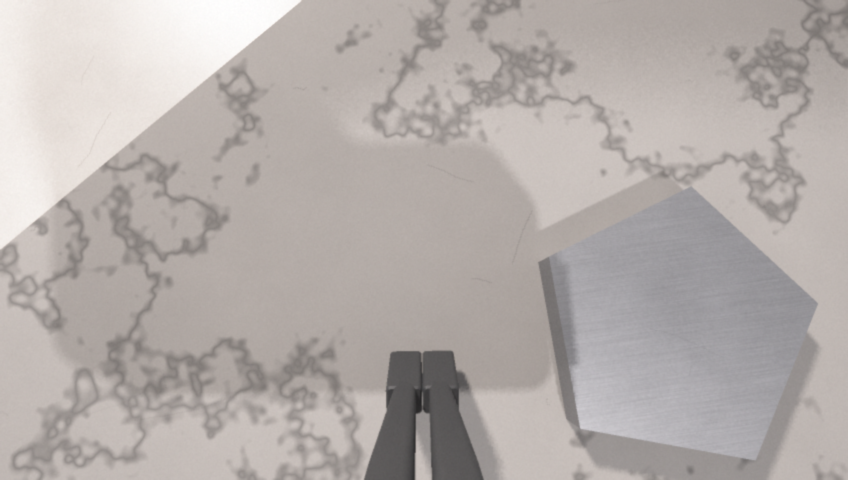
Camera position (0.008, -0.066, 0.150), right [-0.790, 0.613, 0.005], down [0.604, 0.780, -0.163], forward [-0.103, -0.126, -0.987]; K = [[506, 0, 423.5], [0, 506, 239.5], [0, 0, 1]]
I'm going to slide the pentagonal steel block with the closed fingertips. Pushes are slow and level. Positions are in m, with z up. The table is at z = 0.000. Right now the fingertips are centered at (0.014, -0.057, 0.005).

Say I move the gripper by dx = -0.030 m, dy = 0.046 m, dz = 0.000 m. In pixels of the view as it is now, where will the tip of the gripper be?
(610, 429)

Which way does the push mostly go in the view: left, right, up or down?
right

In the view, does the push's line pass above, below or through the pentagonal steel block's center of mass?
Below it

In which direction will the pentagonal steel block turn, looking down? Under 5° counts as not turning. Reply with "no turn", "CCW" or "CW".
CCW
